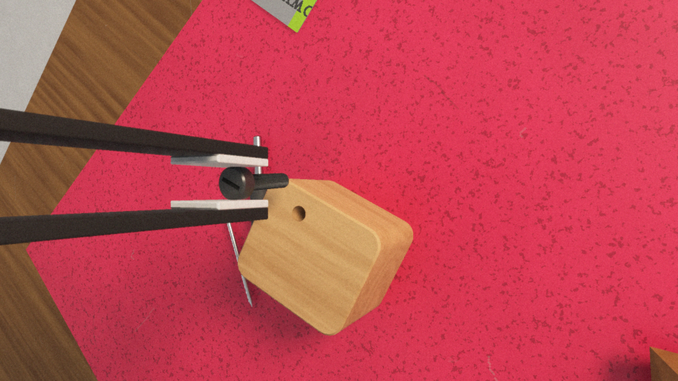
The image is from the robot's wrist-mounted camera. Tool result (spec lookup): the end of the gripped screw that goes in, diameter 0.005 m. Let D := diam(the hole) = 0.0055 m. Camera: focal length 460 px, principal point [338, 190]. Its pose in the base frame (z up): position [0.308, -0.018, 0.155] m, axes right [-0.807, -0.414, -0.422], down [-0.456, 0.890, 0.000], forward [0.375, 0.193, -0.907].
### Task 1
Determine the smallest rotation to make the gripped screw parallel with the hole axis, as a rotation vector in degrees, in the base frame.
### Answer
[3, 0, 0]

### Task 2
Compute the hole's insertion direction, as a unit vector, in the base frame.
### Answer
[0.00, 0.00, -1.00]

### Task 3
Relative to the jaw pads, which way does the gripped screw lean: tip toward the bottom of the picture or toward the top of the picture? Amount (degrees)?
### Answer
3° up

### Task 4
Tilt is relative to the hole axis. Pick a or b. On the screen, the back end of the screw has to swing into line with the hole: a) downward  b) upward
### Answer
b

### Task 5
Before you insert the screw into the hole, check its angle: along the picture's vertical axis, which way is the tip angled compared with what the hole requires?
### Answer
Up

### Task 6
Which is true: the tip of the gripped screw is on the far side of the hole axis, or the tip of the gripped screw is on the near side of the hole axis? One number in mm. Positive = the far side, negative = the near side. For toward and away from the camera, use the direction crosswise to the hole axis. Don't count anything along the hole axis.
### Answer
+0.5

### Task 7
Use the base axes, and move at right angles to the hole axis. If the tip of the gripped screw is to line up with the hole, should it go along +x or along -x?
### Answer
-x
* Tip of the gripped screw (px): [283, 180]
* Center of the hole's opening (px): [298, 213]
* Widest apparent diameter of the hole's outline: 16 px
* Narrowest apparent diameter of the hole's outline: 14 px
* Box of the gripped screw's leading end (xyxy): [277, 173, 289, 187]
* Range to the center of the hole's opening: 16.1 cm

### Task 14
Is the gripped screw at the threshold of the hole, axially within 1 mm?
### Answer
No
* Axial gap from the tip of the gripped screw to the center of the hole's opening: 8.8 mm
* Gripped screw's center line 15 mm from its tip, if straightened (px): [256, 179]
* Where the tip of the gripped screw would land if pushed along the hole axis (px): [296, 180]
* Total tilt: 3°
